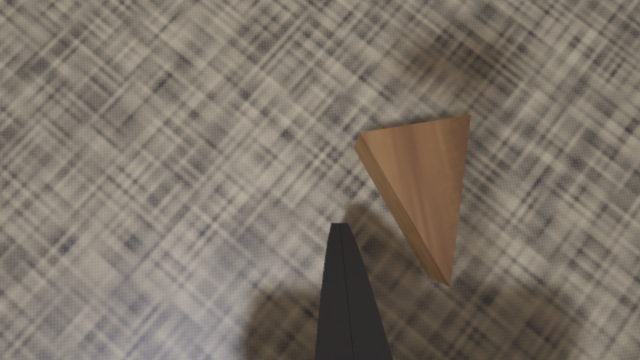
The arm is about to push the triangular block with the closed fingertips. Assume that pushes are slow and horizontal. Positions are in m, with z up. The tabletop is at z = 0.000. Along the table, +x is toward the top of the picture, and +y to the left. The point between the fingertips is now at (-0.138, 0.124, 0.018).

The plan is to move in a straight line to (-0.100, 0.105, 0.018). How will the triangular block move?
It slides, and turns clockwise by about 20° (seen from above).

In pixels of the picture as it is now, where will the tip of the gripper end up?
(384, 136)

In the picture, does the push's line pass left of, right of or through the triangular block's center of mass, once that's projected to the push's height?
Left of it
